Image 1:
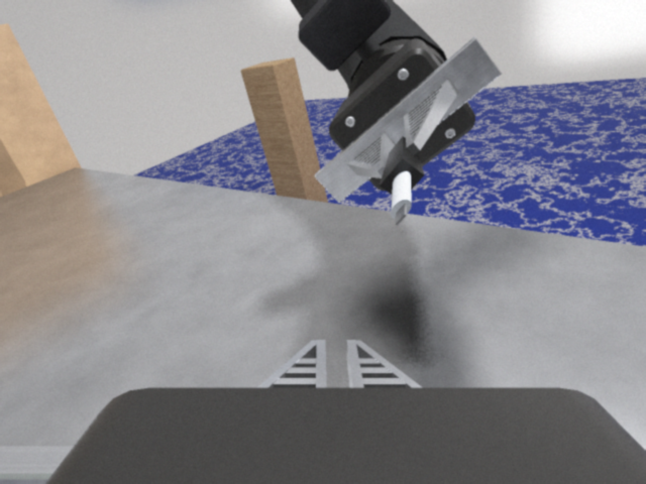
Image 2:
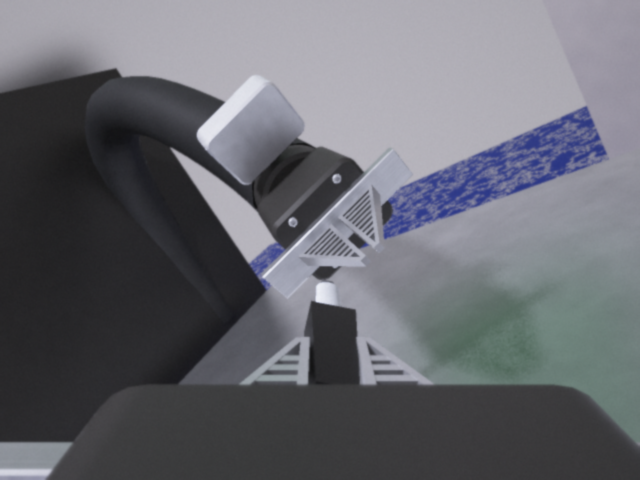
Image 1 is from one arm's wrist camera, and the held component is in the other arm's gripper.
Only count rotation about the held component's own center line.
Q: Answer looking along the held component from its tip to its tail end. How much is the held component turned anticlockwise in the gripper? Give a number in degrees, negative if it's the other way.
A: 12
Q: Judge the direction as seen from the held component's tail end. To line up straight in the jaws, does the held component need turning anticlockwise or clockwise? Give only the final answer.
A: anticlockwise
